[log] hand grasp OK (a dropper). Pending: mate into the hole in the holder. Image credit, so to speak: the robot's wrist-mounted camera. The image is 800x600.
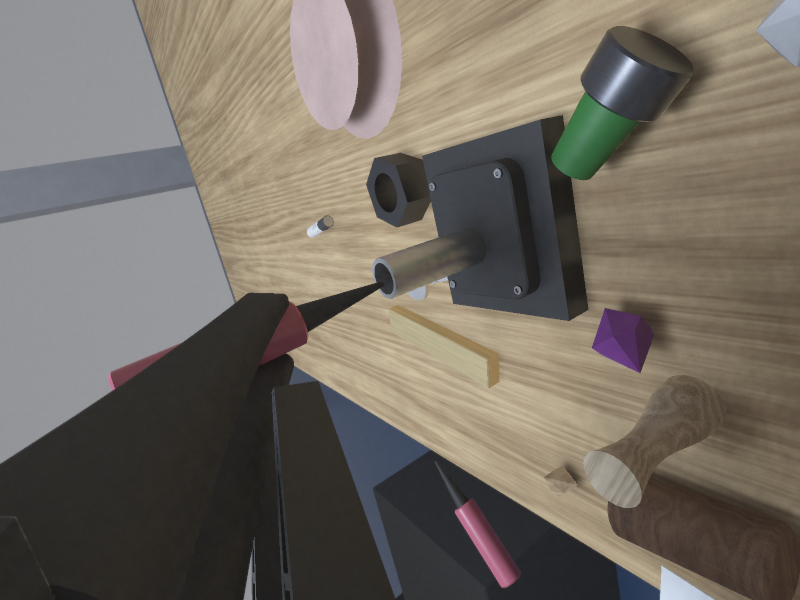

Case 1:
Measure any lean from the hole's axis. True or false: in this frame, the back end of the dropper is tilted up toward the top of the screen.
False
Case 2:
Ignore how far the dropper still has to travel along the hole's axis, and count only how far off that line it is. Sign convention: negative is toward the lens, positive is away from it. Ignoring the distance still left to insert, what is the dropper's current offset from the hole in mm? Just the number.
-7
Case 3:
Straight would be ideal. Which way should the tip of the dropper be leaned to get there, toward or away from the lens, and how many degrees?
Away from the lens, 3°
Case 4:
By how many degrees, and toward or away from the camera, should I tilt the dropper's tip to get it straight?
3 degrees, away from the camera.
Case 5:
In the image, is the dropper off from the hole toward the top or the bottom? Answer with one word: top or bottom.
bottom
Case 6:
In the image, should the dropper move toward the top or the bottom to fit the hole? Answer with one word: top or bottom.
top
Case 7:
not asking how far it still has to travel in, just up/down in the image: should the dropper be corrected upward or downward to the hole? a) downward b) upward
b
